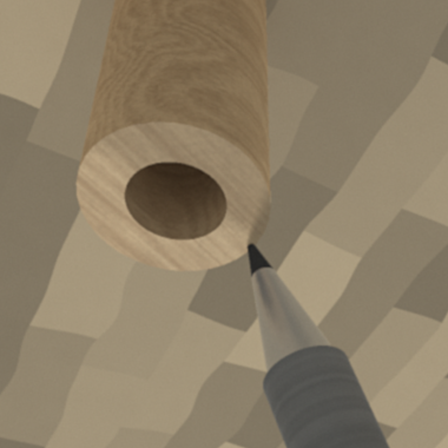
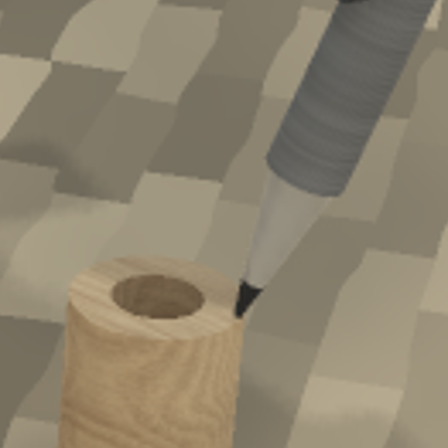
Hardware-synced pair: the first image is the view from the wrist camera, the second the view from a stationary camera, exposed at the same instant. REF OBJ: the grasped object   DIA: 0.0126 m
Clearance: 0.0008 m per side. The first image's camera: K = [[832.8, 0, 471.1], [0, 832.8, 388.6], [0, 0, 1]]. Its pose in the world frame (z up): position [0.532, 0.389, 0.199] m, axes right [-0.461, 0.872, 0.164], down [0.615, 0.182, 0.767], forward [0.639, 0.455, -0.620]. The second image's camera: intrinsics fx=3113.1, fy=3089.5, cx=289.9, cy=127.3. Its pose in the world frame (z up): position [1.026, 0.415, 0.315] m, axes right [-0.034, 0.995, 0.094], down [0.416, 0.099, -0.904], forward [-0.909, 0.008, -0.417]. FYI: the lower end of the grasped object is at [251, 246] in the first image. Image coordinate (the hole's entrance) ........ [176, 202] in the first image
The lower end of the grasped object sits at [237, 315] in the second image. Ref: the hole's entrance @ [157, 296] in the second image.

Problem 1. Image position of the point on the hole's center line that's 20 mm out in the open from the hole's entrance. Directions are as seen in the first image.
[168, 298]
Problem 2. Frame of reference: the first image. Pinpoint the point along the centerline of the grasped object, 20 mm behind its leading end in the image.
[292, 343]
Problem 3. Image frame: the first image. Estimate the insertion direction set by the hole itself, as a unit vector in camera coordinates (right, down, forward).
[-0.16, -0.77, 0.62]
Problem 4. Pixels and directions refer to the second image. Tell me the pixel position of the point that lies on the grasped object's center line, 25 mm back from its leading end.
[303, 177]
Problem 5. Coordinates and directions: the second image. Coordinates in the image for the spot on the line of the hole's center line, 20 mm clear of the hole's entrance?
[167, 178]
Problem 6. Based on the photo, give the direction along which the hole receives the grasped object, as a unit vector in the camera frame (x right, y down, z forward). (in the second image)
[-0.09, 0.90, 0.42]
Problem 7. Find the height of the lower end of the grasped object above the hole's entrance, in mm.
0
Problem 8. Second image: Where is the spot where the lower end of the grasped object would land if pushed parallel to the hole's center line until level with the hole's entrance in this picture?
[237, 317]
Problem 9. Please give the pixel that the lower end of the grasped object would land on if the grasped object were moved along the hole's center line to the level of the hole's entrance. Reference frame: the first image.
[251, 245]
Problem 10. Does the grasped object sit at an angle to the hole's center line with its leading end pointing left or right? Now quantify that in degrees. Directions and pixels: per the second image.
18° left
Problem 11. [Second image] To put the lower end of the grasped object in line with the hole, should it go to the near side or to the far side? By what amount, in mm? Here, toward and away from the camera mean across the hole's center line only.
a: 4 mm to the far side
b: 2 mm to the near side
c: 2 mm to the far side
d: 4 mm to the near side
a
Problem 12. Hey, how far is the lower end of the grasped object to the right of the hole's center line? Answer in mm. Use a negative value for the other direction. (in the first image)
11
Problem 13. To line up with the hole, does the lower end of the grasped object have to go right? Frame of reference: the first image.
No
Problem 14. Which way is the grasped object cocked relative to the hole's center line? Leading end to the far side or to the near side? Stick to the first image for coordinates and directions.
Near side
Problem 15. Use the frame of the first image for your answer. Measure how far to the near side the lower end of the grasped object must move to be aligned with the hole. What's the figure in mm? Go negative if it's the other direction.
7
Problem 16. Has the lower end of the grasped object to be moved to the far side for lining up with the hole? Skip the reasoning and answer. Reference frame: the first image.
No
